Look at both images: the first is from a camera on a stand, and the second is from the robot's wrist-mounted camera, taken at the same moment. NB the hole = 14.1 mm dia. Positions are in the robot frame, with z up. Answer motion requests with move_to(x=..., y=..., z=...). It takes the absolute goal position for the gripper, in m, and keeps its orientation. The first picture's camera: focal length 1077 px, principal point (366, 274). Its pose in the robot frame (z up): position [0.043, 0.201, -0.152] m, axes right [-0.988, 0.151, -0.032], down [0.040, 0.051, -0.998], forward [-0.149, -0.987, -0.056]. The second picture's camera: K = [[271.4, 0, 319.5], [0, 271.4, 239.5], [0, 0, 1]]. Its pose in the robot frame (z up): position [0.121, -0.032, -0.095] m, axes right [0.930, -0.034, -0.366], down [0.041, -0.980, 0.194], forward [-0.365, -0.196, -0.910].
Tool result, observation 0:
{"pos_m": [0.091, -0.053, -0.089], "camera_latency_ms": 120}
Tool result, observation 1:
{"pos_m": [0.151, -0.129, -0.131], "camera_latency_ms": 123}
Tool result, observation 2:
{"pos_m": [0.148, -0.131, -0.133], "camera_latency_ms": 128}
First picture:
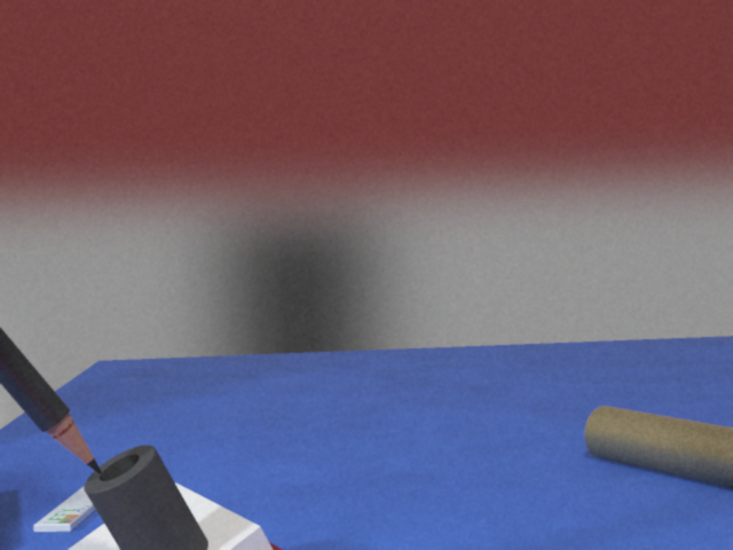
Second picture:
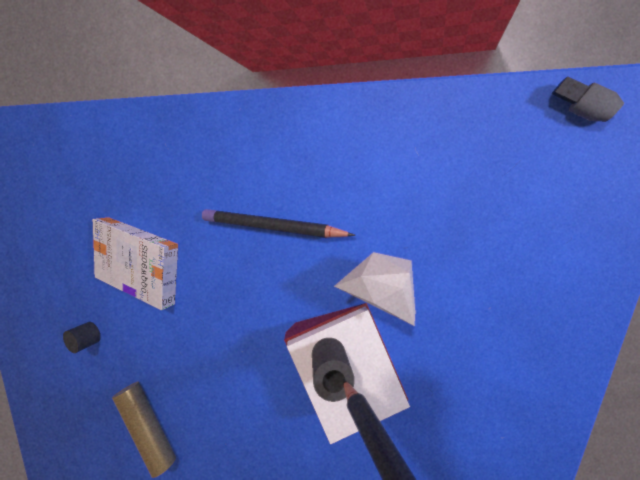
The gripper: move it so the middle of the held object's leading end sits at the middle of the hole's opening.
move_to(x=0.142, y=-0.133, z=-0.132)

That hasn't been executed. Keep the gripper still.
move_to(x=0.148, y=-0.131, z=-0.133)

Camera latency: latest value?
128 ms
